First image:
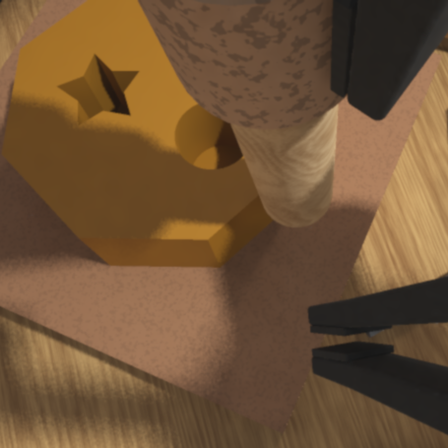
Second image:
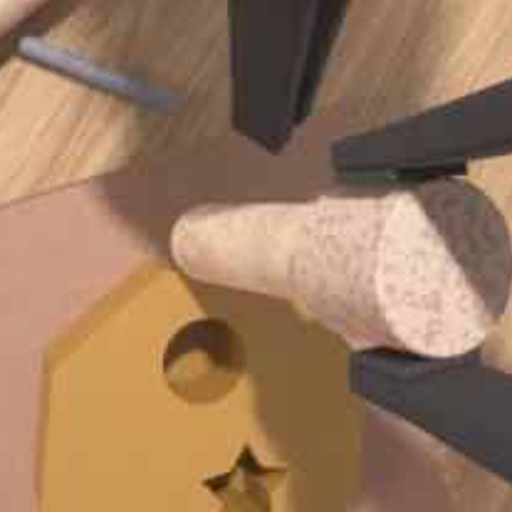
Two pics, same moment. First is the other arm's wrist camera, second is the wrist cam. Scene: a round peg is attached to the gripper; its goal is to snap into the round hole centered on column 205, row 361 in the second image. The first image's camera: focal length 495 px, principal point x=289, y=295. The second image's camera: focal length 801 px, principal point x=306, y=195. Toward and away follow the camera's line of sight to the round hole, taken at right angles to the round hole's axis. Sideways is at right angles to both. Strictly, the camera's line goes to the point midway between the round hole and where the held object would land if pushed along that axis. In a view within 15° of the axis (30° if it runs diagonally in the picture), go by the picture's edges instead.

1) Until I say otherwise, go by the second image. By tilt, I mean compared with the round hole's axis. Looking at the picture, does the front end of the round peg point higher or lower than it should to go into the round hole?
lower
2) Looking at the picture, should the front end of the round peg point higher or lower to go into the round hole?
higher
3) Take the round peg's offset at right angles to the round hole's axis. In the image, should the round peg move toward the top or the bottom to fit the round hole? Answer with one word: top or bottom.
bottom
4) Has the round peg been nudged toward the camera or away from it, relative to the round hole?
Toward it
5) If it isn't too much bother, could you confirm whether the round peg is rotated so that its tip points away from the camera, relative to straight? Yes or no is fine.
No
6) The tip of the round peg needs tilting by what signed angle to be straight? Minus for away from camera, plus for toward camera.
-6°
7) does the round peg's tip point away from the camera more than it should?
no
